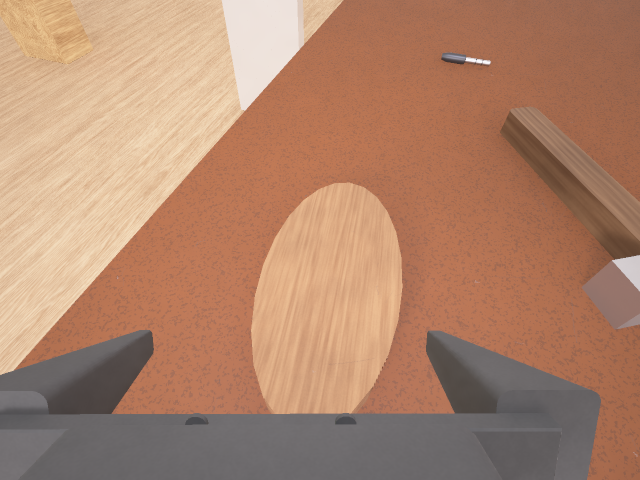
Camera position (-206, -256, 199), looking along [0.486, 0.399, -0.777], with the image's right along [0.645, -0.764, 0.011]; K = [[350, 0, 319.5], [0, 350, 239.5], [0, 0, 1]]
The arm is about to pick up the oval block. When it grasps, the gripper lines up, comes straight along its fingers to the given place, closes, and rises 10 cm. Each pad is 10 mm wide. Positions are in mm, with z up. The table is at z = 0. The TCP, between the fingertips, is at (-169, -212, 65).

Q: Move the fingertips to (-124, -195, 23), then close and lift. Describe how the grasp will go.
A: It's held firmly, and lifts cleanly.

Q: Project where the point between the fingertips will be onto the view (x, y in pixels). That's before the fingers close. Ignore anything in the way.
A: (326, 294)

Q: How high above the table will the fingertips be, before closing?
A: 23 mm

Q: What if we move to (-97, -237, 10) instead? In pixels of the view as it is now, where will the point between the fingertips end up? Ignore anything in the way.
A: (410, 316)

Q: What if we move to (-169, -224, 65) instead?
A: (313, 360)
